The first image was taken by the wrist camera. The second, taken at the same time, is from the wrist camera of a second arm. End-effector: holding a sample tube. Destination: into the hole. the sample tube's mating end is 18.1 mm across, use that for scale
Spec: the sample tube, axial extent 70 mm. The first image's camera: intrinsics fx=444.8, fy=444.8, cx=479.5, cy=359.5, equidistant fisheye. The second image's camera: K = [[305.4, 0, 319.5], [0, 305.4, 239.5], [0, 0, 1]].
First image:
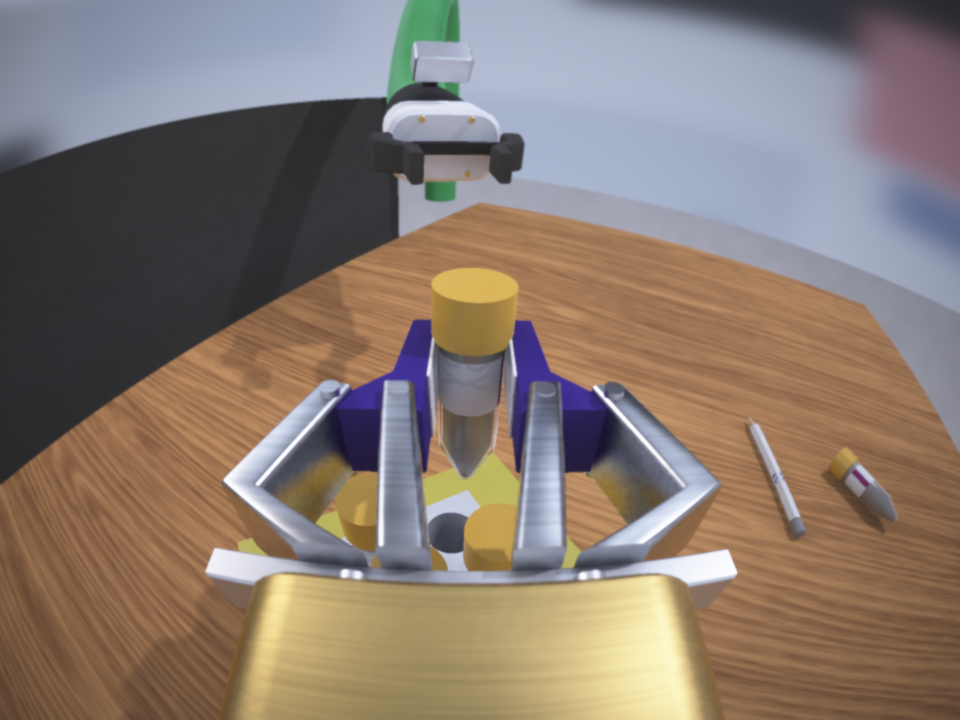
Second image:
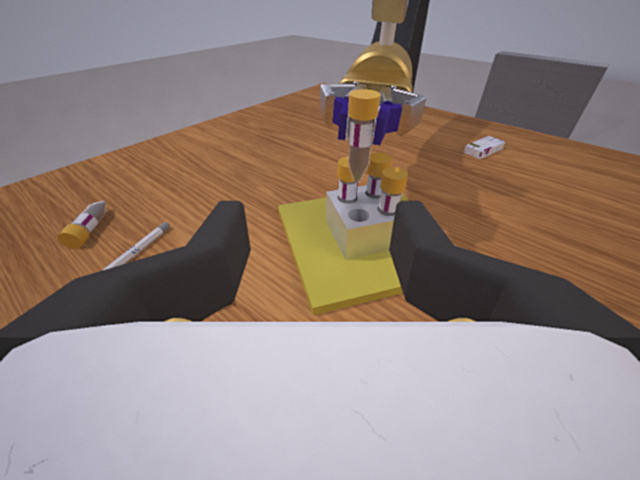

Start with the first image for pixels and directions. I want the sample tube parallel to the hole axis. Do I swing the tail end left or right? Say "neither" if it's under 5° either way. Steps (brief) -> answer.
Tip at [465, 474]
50 mm back along its center line: [471, 350]
If it were straight, that would be at [471, 350]
The difference has a component of 0.0 px left
At about 3.68 px/mm, that's 0.0 / 3.68 = 0.0 mm
Its tail end leans asin(0.0 / 50) = 0° that way
=> neither
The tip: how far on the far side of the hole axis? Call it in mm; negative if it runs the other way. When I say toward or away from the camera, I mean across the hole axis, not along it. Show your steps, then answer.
The first image: tip at [465, 474], hole at [451, 532]
The second image: tip at [356, 181], hole at [358, 215]
Let g be the gap along the axis, d the offset away from the first image's camera, and s the offset to the right in the first image
s ≈ 4.7 mm
In the first image it looks 19.8 mm out along the axis: 0.56 g + 0.83 d - 0.02 s = 19.8
In the second image it looks 28.3 mm out along the axis: 0.81 g - 0.59 d + 0.05 s = 28.3
Solving: g = 34.9 mm, d = 0.4 mm
=> 0.4
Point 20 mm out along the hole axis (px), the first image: [451, 501]
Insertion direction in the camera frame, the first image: [-0.05, 0.83, 0.55]
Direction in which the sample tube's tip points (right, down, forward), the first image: [-0.05, 0.83, 0.55]
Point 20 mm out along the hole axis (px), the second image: [360, 196]
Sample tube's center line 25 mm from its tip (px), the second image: [359, 153]
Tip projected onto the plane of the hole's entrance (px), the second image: [353, 214]
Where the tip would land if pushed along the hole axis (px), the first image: [463, 532]
